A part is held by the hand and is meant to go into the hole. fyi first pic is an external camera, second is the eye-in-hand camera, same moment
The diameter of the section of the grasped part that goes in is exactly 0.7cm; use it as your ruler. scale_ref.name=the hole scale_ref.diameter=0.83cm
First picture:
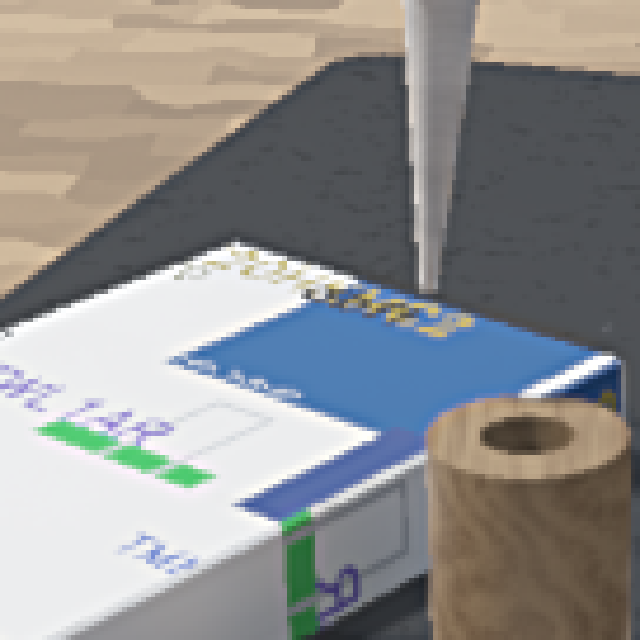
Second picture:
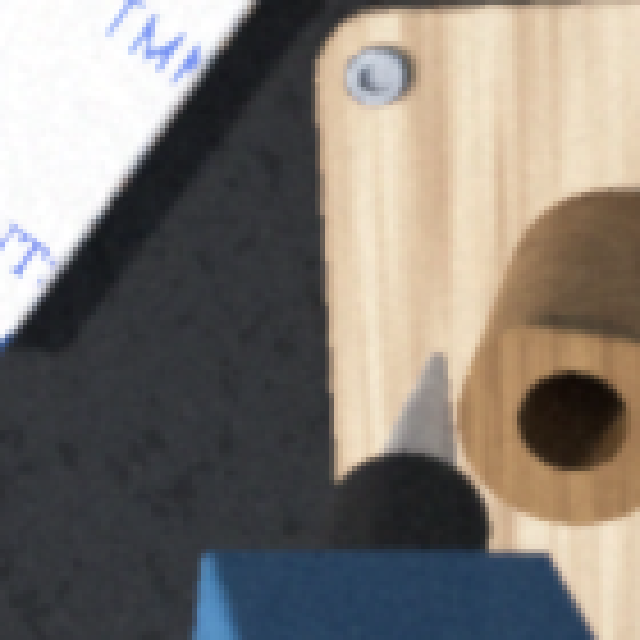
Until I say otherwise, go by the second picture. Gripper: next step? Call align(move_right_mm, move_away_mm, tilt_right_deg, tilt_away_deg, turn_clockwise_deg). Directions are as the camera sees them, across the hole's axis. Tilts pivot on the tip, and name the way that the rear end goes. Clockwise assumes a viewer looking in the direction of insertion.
align(10.8, 5.5, -4, 1, 0)
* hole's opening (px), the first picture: [527, 435]
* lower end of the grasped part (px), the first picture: [428, 289]
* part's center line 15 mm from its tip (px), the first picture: [435, 122]
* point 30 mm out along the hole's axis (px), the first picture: [520, 93]
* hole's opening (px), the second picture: [572, 421]
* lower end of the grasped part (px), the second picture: [437, 360]
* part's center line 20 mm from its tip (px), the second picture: [417, 464]
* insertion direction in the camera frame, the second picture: [0.36, -0.39, 0.85]
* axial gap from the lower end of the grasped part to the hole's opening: 10.0 mm
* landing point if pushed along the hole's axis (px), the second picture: [455, 316]
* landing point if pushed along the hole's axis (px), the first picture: [432, 396]
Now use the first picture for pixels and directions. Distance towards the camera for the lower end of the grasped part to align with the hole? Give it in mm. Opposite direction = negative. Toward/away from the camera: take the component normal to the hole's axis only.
9.0
